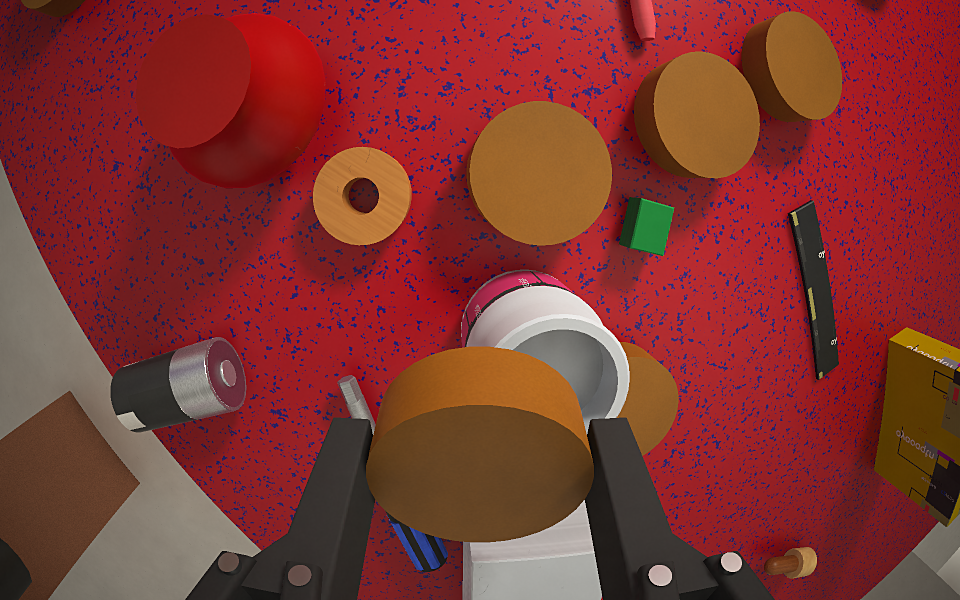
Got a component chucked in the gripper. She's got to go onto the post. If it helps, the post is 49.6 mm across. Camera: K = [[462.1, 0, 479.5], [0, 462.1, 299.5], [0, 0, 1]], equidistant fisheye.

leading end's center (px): (479, 427)
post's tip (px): (557, 391)
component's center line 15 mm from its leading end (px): (479, 470)
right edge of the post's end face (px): (626, 363)
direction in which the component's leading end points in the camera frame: [0.00, -0.50, 0.87]

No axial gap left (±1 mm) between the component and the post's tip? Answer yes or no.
no
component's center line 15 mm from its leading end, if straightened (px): (485, 457)
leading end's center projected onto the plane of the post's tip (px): (474, 398)

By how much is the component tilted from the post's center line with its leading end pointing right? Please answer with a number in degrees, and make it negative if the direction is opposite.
+9.9

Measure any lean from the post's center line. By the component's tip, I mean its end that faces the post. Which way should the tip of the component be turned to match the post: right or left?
Left

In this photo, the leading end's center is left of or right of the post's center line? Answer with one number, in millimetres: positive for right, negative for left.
-24

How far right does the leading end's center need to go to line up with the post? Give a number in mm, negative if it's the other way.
+24

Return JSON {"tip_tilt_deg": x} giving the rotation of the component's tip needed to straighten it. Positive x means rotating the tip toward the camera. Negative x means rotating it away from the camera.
{"tip_tilt_deg": -13.5}
